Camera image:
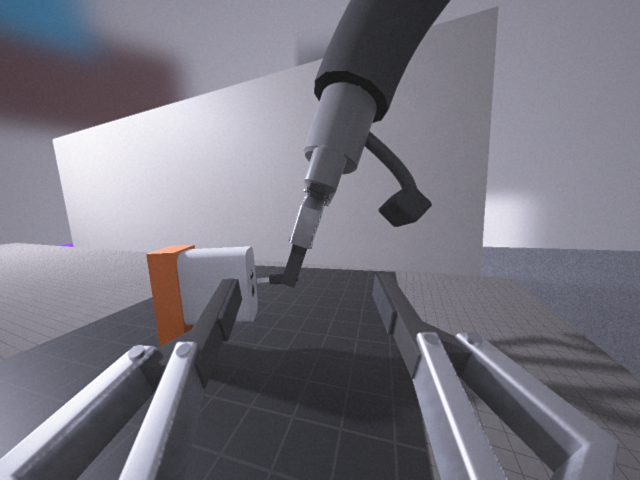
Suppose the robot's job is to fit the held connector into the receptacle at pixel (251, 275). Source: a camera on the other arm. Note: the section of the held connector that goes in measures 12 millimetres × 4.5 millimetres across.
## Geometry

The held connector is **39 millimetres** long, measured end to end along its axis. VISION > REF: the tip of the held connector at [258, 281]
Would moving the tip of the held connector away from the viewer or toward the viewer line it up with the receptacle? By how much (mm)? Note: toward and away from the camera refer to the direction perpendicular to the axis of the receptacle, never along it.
Unclear from this view: probably between 9.0 mm toward and 8.0 mm away. I'd look again from closer, or from another side.
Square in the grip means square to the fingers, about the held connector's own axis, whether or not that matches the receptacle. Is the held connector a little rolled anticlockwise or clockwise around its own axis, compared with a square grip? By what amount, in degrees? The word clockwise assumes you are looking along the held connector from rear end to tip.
Hard to tell from this view: somewhere between 28° clockwise and 9° anticlockwise. I'd look again from closer, or from another side.
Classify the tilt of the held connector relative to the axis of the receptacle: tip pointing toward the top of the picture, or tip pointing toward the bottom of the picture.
down
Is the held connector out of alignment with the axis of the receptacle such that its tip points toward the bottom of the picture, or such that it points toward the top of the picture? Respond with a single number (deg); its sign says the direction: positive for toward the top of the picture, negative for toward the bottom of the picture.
-2
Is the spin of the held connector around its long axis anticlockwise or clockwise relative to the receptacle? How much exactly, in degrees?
Hard to tell from this view: somewhere between 32° clockwise and 6° anticlockwise. I'd look again from closer, or from another side.
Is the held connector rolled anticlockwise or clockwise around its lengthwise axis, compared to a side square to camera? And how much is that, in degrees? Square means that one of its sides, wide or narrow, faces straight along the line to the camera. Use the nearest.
Can't tell exactly from this view: somewhere between 35° clockwise and 2° anticlockwise. I'd look again from closer, or from another side.
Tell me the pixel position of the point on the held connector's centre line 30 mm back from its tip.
[288, 278]
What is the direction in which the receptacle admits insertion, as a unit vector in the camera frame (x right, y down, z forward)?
[-1.00, 0.05, -0.03]
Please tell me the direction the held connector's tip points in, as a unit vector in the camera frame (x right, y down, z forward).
[-1.00, 0.09, -0.02]
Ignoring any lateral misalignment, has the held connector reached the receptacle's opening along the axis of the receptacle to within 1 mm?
no
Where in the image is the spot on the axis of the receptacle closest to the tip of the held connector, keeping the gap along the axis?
[256, 275]
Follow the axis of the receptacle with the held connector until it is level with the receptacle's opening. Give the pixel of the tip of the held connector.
[253, 281]
